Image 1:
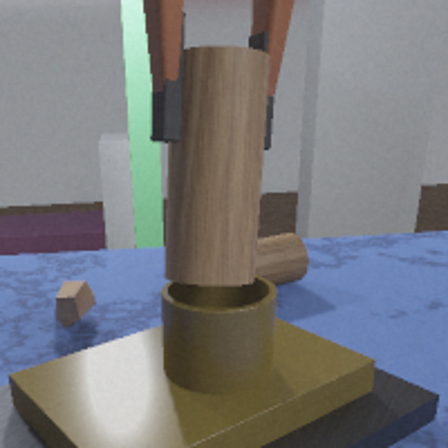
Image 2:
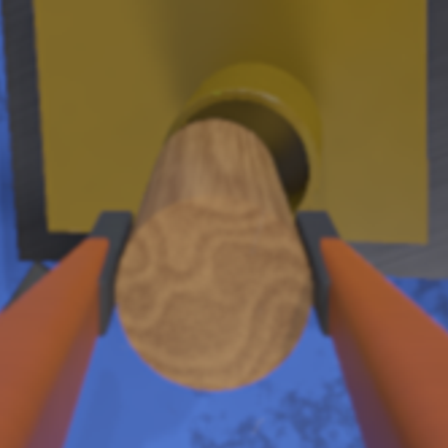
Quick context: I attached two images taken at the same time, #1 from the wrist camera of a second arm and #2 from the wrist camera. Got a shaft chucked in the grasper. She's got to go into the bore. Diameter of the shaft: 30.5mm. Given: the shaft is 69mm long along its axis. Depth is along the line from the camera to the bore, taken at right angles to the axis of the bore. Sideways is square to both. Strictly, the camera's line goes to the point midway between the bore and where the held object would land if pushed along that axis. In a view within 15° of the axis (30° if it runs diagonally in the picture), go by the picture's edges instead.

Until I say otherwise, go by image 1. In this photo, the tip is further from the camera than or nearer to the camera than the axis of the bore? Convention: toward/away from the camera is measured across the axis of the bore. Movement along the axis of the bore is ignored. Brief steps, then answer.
Image 1: tip at x=209, y=278, bore at x=218, y=288
Image 2: tip at x=214, y=182, bore at x=239, y=168
Let g be the gap along the axis, d the offset away from image 1's camera, and s the offset to the right in image 1
s ≈ -3.2 mm
In image 1 it looks 3.6 mm out along the axis: 0.93 g + 0.35 d = 3.6
In image 2 it looks 5.4 mm out along the axis: 0.36 g - 0.89 d + 0.29 s = 5.4
Solving: g = 5.7 mm, d = -4.8 mm
=> nearer
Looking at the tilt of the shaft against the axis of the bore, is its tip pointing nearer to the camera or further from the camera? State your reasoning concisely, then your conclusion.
If it were straight, the shaft would be seen about 70° from end-on
It's seen about 81° from end-on
Its rear end leans 81 - 70 = 11° further from the camera, so its tip points nearer to the camera
=> nearer
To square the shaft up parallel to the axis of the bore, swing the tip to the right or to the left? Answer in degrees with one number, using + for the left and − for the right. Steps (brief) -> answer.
Tip at x=209, y=278
50 mm back along its center line: x=217, y=122
If it were straight, that would be at x=208, y=121
The difference has a component of 8.9 px to the right
At about 3.25 px/mm, that's 8.9 / 3.25 = 2.7 mm
Its rear end leans asin(2.7 / 50) = 3° that way, so its tip points to the left
=> -3
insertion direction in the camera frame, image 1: [0.04, 0.91, 0.42]
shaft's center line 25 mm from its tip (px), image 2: x=214, y=211
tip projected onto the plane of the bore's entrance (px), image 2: x=217, y=174
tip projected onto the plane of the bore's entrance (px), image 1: x=209, y=294
